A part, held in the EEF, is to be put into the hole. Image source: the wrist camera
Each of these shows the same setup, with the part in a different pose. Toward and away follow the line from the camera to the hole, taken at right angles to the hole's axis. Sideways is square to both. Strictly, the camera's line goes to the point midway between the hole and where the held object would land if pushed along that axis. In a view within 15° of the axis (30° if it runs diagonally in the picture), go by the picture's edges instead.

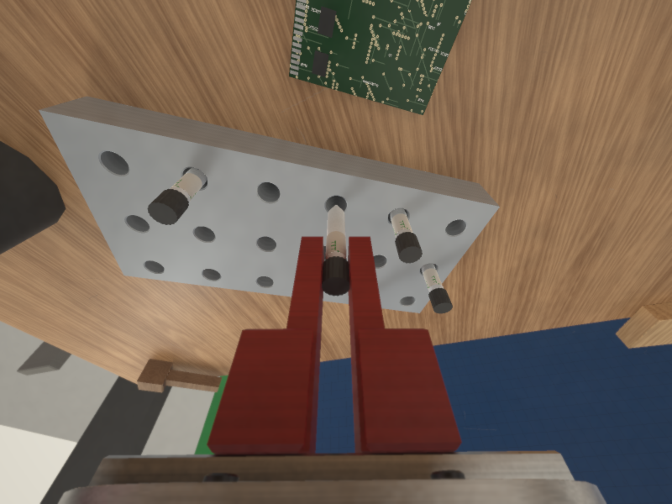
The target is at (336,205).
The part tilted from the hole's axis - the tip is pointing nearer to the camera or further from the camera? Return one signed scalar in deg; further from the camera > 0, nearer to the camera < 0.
0

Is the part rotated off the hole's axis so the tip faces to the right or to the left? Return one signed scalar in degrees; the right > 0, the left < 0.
0

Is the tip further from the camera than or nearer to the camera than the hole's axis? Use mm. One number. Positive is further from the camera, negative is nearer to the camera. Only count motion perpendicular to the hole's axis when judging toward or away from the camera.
0.0

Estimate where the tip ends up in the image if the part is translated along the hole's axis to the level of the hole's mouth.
(336,205)

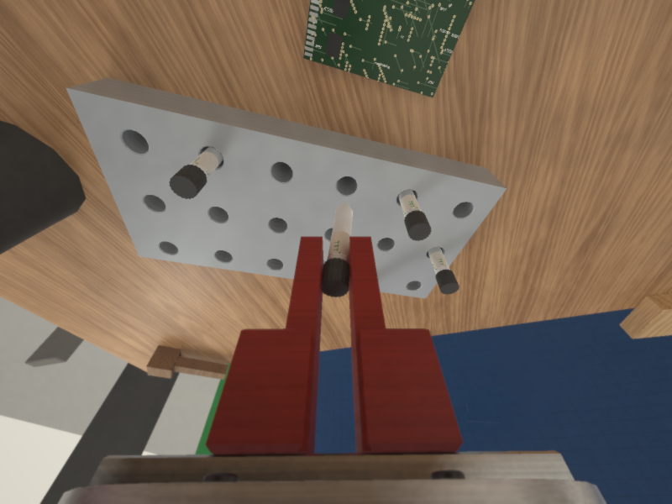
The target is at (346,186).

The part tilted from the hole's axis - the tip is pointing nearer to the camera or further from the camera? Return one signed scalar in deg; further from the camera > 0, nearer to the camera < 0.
-3

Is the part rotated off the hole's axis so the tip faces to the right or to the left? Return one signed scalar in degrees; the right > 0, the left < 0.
5

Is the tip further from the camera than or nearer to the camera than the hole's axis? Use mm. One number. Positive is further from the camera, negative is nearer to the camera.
3.6

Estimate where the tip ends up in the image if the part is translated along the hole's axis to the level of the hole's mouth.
(345,192)

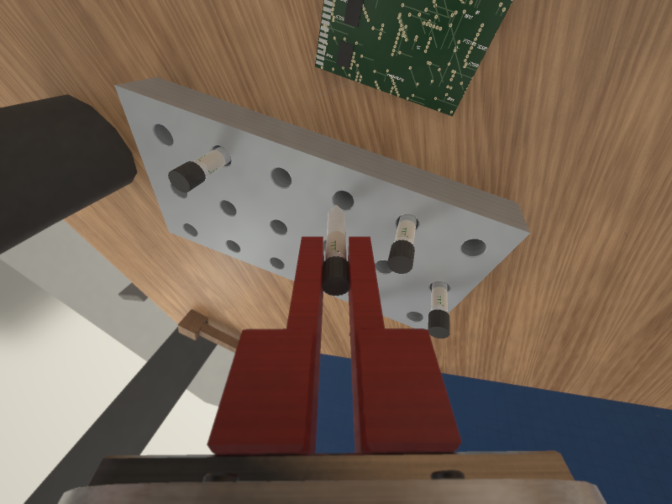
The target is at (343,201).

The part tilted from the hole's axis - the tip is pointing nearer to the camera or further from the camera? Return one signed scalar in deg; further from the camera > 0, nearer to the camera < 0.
8

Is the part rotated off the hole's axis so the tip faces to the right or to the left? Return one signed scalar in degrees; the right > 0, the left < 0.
-16

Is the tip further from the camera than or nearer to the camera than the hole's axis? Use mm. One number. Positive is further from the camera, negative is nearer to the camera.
4.1

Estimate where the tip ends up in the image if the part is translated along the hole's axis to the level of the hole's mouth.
(337,205)

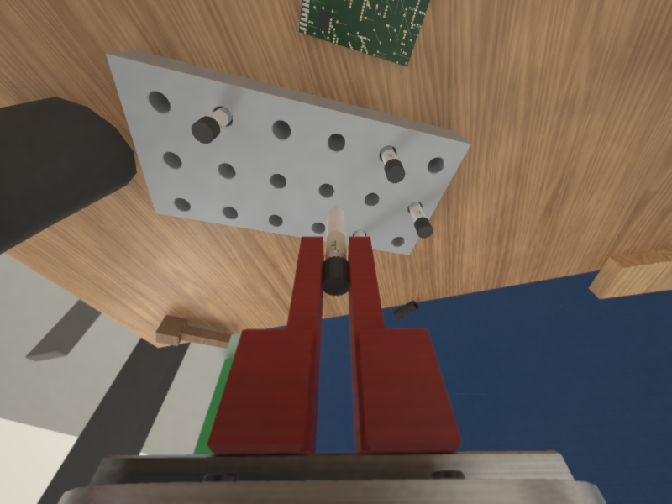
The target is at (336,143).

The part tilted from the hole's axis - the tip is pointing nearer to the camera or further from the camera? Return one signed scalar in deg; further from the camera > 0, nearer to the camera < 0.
0

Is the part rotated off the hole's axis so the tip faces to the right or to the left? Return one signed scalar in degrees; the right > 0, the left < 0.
0

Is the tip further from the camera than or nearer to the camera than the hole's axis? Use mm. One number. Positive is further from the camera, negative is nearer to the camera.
14.4

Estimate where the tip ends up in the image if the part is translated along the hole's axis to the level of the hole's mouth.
(336,164)

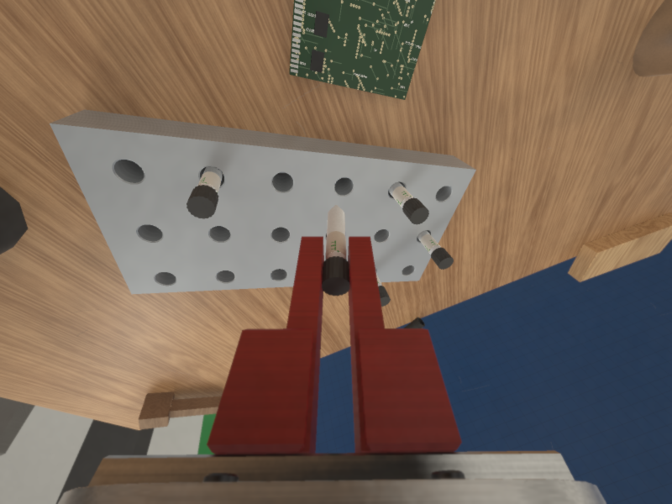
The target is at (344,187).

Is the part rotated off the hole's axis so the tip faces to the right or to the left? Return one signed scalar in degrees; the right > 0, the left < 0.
12

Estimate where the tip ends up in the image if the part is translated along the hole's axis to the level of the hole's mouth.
(328,190)

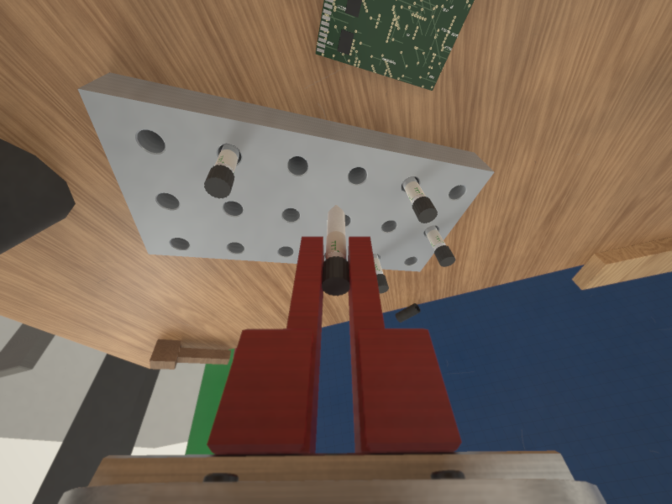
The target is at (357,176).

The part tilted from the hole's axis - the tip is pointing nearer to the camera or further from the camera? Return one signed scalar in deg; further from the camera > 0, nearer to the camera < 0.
7

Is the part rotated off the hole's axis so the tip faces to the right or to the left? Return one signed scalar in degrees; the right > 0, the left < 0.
5

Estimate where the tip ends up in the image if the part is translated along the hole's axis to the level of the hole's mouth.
(331,181)

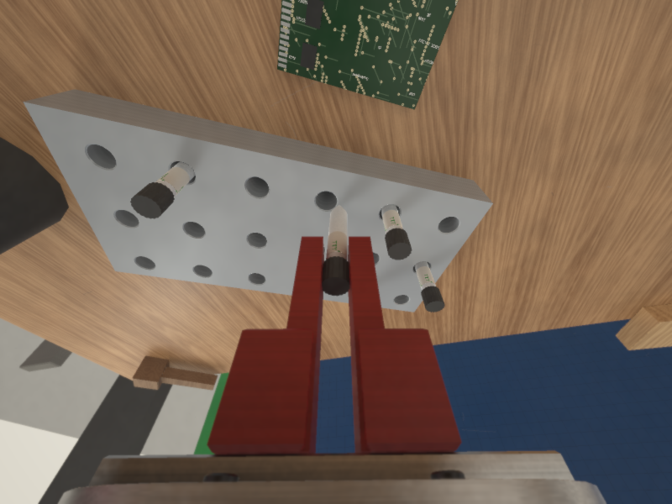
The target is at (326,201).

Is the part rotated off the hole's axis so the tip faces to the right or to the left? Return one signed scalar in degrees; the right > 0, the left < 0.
1

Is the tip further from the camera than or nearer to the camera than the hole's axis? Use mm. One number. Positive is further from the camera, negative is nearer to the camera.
2.3

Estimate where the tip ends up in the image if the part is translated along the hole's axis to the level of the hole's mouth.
(339,205)

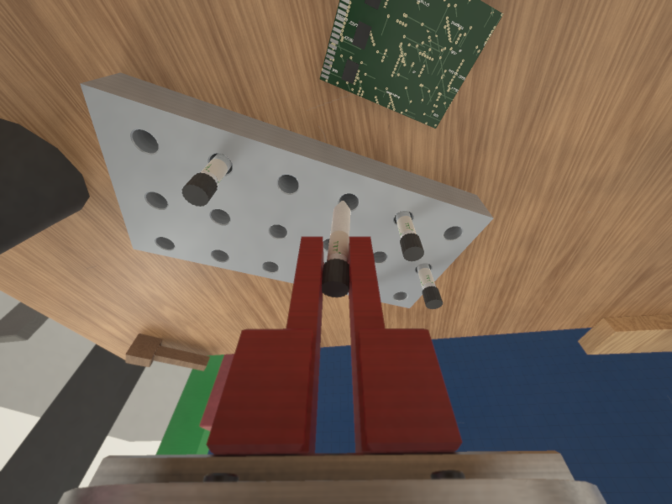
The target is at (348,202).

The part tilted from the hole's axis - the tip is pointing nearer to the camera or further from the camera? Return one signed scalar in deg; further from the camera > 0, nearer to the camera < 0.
-3

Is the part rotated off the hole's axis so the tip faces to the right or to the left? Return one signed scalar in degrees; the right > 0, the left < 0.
3

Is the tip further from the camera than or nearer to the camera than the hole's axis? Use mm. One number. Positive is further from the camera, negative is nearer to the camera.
-8.1

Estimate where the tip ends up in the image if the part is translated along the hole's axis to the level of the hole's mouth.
(342,190)
